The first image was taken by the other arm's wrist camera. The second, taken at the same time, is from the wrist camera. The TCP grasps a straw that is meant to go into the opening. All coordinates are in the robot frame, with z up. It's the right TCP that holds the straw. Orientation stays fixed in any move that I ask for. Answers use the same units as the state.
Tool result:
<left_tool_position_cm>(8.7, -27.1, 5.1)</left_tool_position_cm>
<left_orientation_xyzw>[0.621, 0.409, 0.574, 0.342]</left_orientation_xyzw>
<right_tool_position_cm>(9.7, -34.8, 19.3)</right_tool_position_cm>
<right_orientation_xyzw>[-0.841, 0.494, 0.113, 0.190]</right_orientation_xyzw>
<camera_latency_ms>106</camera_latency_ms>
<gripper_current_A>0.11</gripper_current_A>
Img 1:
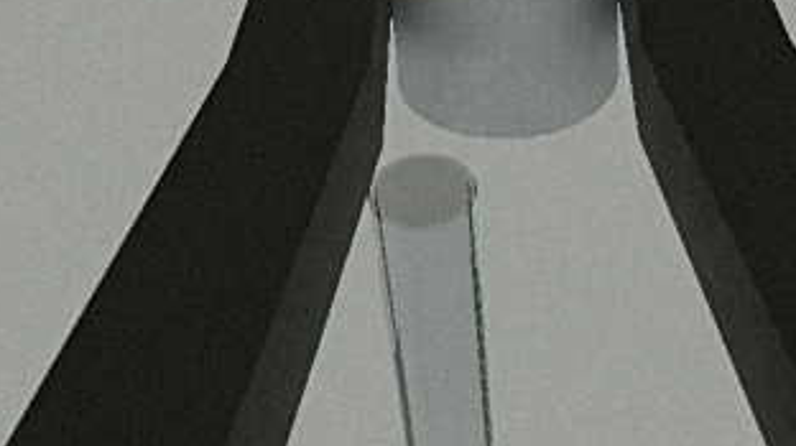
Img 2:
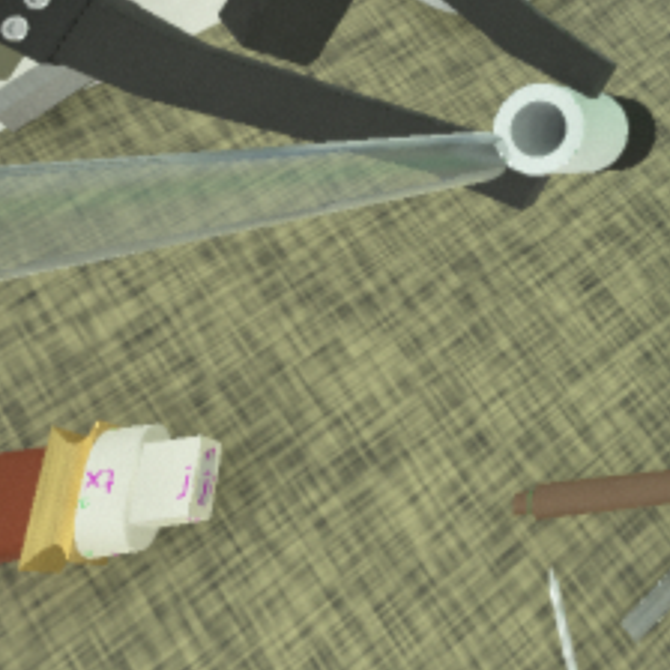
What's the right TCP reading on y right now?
-34.8 cm
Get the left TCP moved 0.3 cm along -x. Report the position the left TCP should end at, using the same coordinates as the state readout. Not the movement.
(8.4, -27.1, 5.1)
